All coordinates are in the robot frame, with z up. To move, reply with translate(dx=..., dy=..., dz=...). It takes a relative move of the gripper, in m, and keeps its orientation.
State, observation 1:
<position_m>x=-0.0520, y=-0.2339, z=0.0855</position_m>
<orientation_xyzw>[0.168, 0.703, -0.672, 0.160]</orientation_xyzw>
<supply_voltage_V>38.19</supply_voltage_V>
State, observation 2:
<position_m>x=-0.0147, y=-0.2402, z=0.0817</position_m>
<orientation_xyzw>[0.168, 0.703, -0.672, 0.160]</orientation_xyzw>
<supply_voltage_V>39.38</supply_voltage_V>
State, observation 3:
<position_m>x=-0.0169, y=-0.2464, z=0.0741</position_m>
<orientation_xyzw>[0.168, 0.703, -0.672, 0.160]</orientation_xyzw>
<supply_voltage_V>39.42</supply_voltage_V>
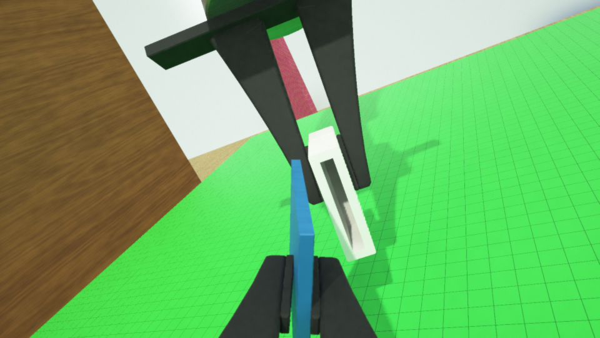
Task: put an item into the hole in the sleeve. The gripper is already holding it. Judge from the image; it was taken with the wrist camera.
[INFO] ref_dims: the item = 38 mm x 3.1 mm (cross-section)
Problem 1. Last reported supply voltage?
39.42 V

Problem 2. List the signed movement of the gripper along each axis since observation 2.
x=-0.0022, y=-0.0062, z=-0.0076

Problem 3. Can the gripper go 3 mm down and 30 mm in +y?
translate(dx=0.0000, dy=0.0300, dz=-0.0030)
